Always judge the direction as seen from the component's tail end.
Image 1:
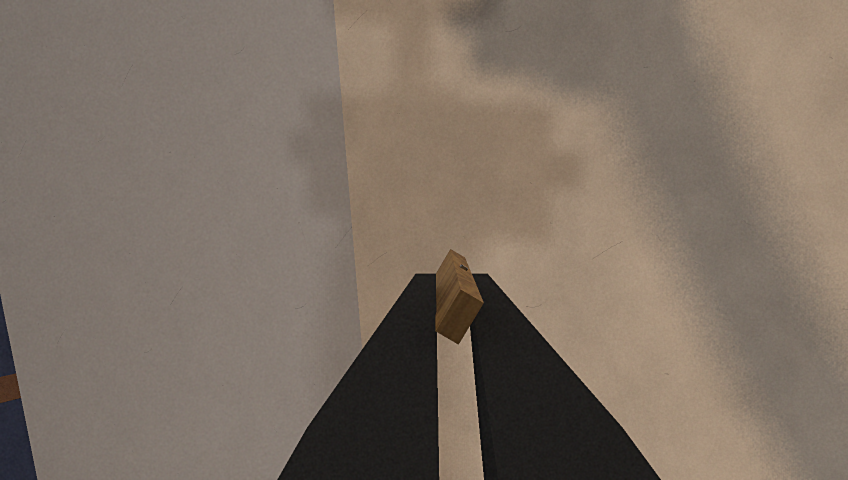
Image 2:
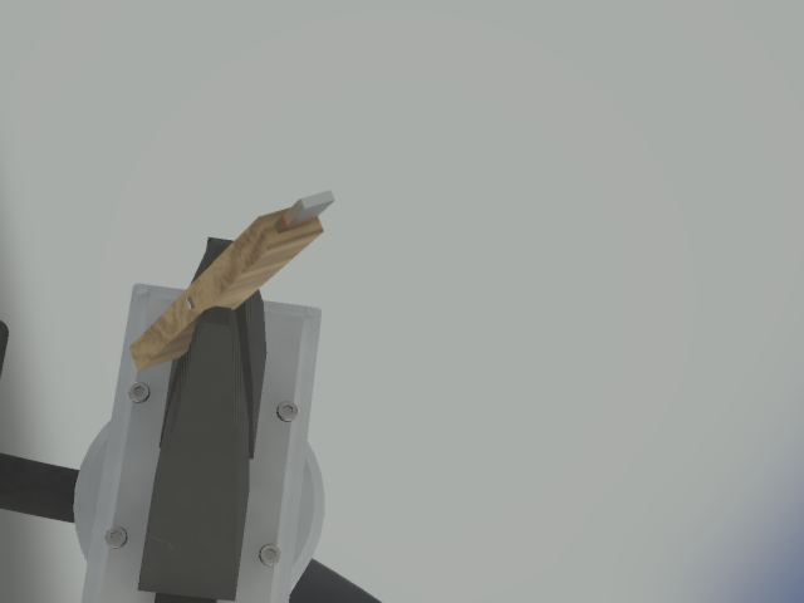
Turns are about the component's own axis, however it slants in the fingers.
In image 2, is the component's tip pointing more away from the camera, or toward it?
Toward
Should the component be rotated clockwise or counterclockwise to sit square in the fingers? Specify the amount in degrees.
31 deg counterclockwise
